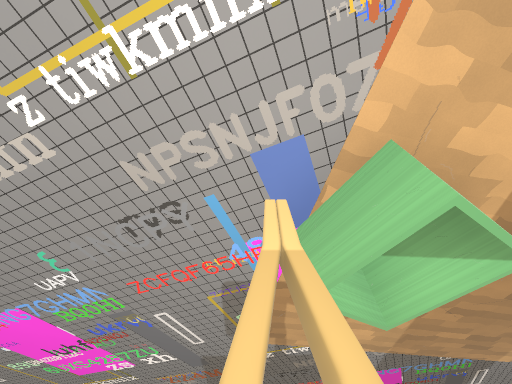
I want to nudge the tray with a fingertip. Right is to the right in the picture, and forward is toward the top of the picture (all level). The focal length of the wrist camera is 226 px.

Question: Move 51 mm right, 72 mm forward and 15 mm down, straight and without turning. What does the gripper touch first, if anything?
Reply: Nothing

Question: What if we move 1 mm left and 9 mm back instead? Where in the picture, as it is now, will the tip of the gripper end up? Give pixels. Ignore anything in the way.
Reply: [271, 225]

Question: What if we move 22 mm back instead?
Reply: [272, 243]

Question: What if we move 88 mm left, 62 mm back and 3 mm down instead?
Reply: [128, 284]

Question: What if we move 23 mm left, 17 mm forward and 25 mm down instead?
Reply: [226, 152]

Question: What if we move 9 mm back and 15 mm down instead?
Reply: [271, 205]

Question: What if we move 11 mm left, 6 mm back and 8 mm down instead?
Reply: [251, 209]

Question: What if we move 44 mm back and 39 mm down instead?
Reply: [267, 222]
